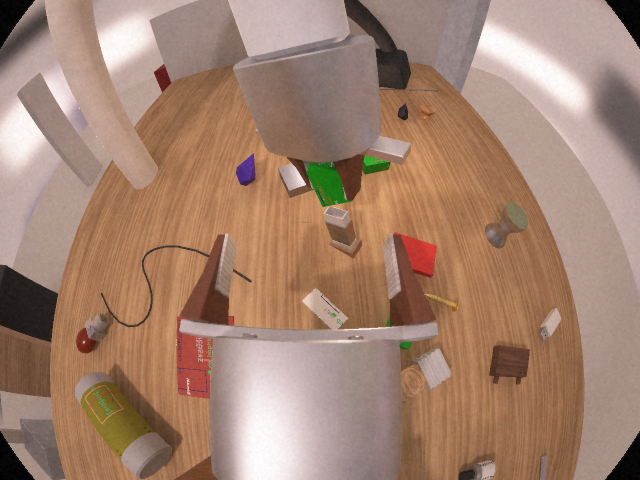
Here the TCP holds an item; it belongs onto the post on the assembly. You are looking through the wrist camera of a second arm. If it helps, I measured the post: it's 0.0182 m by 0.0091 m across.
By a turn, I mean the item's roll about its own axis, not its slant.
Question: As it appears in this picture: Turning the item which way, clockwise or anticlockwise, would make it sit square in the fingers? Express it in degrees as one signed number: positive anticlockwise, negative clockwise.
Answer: -29
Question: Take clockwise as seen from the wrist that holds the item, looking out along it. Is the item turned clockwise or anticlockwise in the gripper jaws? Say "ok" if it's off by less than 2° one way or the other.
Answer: anticlockwise
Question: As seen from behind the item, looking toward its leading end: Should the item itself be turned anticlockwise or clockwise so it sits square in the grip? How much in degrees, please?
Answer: 29° clockwise
